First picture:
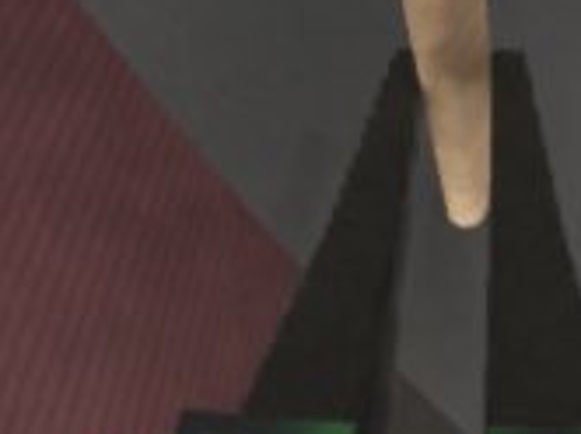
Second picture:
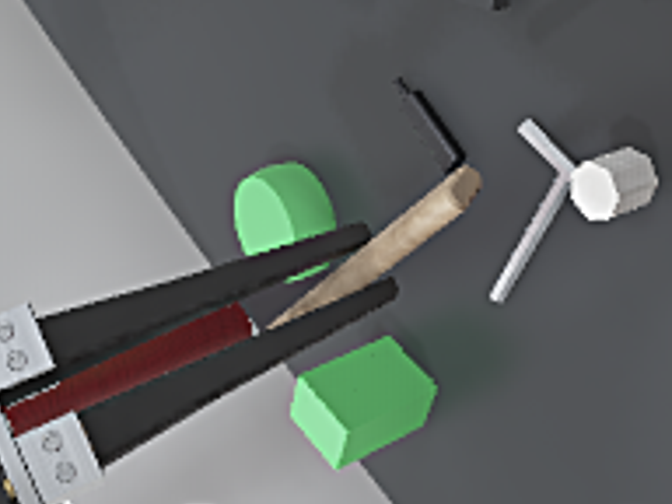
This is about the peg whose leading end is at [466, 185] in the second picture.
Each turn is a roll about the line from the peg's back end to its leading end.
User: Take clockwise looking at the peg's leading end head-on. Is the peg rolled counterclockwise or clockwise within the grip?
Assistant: Counterclockwise

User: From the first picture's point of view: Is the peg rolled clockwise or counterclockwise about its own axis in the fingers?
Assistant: Clockwise

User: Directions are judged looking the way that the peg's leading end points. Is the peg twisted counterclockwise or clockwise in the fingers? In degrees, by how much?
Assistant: 24.3° clockwise

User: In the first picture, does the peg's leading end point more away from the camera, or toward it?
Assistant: Away
